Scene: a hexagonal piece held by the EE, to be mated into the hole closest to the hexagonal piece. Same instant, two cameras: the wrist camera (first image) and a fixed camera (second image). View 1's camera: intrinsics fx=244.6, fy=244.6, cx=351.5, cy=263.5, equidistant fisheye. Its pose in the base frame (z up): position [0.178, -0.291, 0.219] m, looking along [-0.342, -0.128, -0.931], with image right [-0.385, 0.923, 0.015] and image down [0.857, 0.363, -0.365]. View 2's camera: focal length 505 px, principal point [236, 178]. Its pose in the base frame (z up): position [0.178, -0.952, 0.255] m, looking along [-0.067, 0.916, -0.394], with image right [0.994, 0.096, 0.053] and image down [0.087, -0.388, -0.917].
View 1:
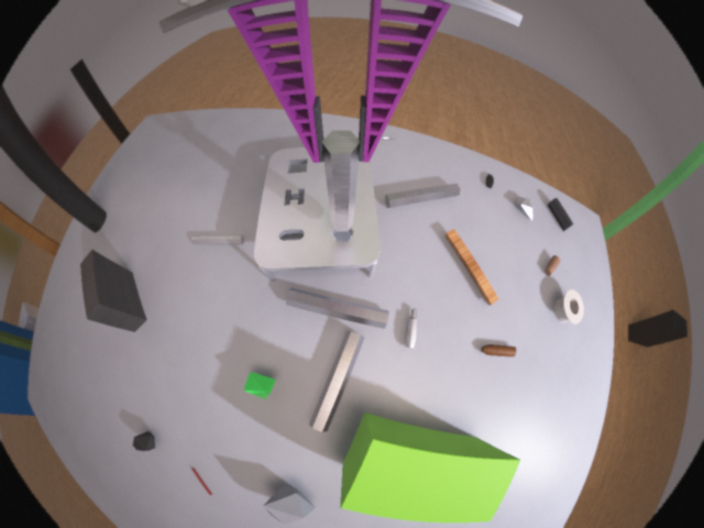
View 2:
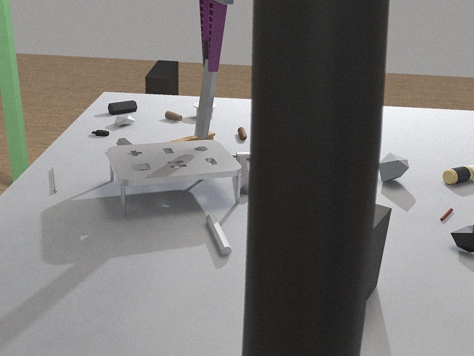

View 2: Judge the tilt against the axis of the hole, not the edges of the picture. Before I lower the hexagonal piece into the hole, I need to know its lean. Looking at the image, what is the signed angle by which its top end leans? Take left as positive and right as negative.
-7°
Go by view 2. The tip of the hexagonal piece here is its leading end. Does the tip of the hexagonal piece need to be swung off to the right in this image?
Yes.
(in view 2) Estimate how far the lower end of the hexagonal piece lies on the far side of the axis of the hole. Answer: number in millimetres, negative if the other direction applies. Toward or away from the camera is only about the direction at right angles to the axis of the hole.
+0.1
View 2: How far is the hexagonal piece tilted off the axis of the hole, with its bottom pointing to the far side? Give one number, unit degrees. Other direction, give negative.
-2
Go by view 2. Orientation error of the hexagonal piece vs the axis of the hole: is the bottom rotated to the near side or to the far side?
Near side
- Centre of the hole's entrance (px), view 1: [342, 232]
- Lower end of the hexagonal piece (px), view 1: [342, 222]
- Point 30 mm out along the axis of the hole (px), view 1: [341, 214]
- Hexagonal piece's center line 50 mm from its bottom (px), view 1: [341, 191]
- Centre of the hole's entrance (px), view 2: [200, 148]
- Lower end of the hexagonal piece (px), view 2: [200, 136]
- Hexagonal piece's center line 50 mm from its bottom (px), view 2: [206, 98]
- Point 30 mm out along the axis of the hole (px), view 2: [201, 126]
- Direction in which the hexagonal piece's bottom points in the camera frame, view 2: [-0.17, 0.92, 0.34]
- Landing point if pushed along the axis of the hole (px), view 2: [200, 148]
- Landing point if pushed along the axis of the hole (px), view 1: [342, 232]
